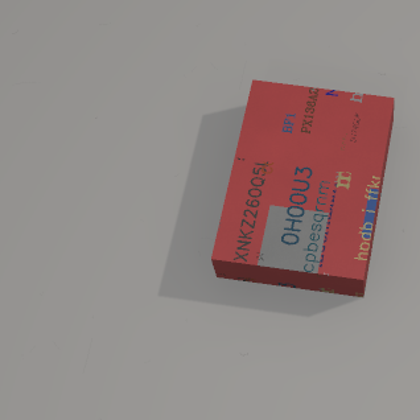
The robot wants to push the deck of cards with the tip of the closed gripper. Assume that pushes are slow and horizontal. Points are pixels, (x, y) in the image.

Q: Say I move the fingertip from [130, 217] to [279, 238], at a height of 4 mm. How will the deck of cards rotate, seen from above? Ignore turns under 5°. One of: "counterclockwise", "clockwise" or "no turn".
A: counterclockwise
